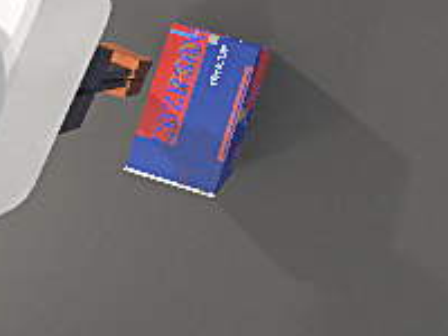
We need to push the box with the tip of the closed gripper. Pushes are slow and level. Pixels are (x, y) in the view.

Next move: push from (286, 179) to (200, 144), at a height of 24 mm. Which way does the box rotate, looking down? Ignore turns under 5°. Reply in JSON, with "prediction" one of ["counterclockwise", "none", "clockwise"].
{"prediction": "clockwise"}
